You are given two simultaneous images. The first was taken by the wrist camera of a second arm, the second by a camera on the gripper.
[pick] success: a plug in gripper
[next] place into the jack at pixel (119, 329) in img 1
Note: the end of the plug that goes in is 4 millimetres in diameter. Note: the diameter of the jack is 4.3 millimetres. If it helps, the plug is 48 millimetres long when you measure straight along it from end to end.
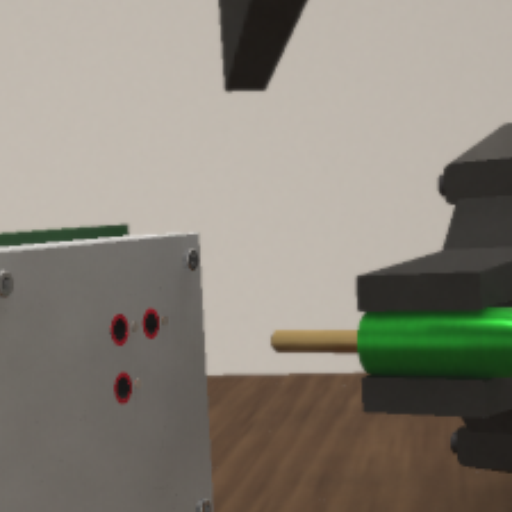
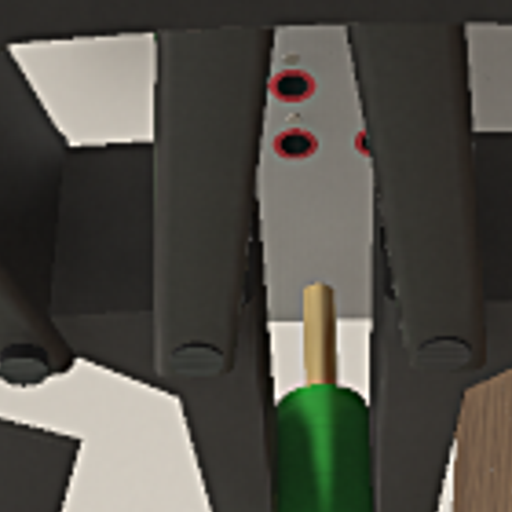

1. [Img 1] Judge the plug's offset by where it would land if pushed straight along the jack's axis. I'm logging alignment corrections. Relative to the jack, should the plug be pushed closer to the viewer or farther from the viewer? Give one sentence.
It should be pushed closer to the viewer.
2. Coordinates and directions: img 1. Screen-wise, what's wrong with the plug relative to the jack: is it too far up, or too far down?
It's too far down on the screen.
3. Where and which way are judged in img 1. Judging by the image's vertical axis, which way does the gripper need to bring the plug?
Up
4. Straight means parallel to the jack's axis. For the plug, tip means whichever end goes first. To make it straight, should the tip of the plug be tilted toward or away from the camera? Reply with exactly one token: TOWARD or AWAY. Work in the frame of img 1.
TOWARD
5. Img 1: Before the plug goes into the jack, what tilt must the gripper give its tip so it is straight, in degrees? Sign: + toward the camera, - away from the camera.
+2.7°
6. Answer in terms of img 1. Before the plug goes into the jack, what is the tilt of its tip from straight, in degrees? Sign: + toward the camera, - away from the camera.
-2.7°
